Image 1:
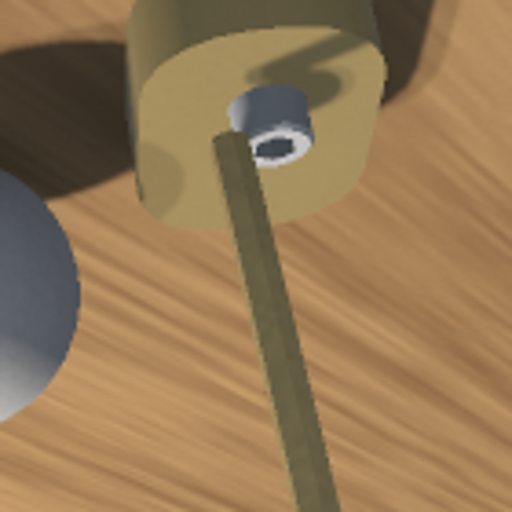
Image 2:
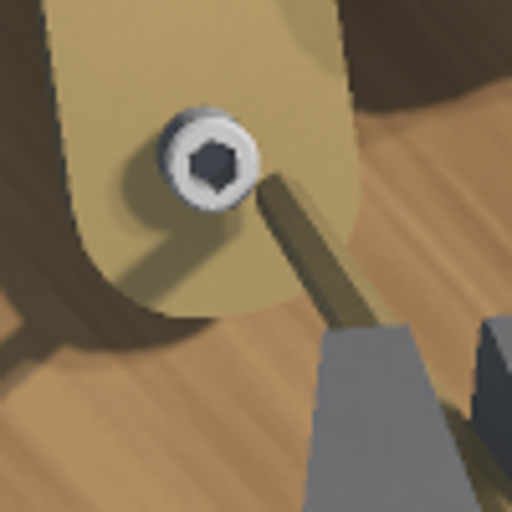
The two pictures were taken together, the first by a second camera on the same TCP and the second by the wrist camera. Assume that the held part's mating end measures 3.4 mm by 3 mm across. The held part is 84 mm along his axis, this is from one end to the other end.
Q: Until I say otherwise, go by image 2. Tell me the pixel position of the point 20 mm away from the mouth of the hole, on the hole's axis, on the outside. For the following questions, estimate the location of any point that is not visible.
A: (274, 241)

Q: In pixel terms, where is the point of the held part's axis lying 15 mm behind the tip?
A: (316, 254)

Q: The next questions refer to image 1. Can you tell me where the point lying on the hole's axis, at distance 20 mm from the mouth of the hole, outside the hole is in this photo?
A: (319, 374)

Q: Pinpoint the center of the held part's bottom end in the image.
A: (228, 140)

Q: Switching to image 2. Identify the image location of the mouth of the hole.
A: (213, 166)

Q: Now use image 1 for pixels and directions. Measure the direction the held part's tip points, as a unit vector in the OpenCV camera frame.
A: [-0.13, -0.84, 0.52]

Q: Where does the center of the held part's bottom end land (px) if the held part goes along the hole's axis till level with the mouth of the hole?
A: (228, 137)

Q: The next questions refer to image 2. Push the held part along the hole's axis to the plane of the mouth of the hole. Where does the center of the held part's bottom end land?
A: (277, 194)

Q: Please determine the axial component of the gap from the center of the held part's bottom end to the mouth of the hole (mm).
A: 0.2

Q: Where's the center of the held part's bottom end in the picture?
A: (278, 195)

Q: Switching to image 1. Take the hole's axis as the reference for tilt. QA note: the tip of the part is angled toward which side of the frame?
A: Left

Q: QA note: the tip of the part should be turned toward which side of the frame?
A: Right

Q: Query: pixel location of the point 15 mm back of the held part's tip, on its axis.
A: (268, 307)

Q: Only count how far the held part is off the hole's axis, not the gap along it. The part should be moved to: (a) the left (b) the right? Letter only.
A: b

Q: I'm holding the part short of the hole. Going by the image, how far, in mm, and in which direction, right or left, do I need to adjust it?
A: 3.6 mm, right

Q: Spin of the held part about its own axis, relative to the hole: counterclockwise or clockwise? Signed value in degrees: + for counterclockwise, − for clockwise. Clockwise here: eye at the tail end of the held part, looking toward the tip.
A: -4

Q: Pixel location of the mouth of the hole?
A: (275, 148)

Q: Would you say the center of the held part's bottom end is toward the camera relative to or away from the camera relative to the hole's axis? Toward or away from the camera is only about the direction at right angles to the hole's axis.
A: Toward

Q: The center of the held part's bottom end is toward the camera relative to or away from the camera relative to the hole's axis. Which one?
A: Toward

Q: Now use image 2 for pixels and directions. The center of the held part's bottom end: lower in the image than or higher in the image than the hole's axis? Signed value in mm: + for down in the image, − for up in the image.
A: 1.9

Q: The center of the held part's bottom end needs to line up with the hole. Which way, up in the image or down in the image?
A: Up
